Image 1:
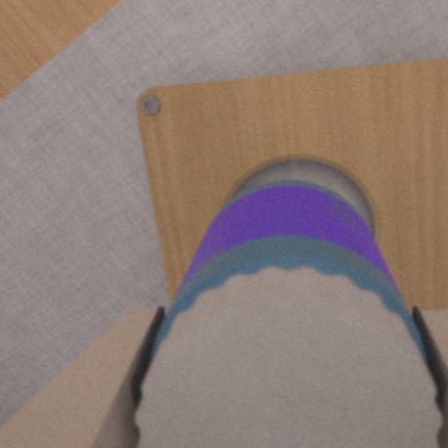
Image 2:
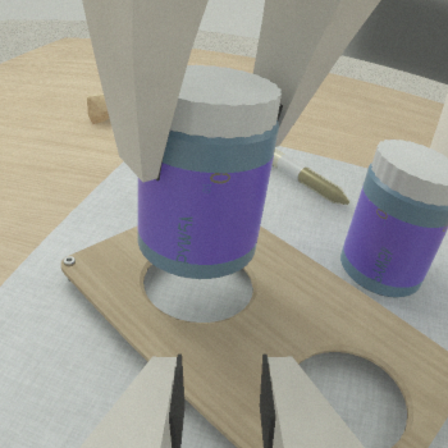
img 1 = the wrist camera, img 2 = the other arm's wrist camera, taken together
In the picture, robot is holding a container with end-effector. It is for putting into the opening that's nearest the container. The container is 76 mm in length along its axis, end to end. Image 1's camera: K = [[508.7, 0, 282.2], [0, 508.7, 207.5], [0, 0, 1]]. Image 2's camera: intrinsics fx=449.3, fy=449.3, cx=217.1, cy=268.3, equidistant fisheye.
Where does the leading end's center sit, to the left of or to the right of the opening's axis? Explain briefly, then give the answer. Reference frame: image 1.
Leading end at (288, 262), opening at (298, 235)
Gap along the axis ≈ 24.9 mm
Pushed straight in, it lands at (288, 236)
Its miss has a component of 10.5 px left
Scale that way ≈ 2.77 px/mm
Offset = 10.5 / 2.77 = 3.8 mm
Final answer: left
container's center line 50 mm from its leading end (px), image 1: (288, 350)
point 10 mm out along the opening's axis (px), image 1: (299, 245)
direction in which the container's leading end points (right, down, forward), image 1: [0.01, -0.28, 0.96]
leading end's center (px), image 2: (196, 243)
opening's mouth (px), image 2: (198, 280)
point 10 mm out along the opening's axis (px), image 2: (200, 264)
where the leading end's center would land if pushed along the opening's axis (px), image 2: (193, 282)
